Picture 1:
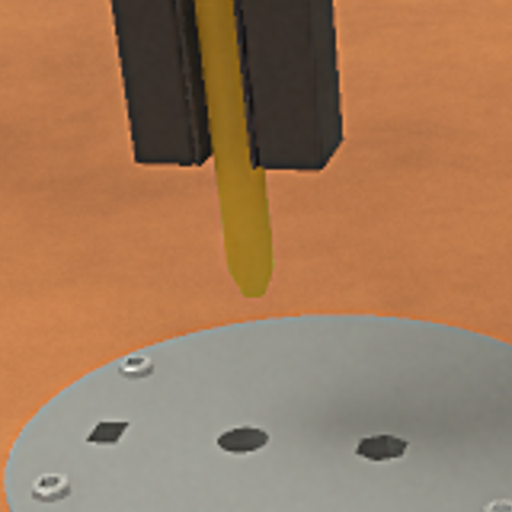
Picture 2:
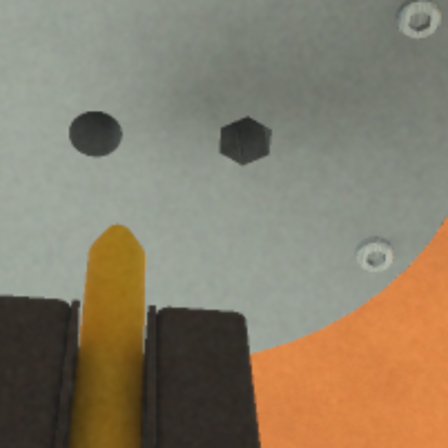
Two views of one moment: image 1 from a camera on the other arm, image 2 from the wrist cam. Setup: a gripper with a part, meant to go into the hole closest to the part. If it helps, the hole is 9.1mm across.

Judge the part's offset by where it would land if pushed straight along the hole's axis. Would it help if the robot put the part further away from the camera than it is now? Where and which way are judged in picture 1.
Yes

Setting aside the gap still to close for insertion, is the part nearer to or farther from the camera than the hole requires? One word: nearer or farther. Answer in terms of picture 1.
nearer

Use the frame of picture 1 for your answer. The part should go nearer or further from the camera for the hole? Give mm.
Further, 1.0 mm.

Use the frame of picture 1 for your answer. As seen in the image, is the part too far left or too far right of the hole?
Too far right

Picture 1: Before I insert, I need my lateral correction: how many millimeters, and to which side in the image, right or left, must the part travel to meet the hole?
4.9 mm, left

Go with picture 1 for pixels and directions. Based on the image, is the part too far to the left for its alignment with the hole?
No
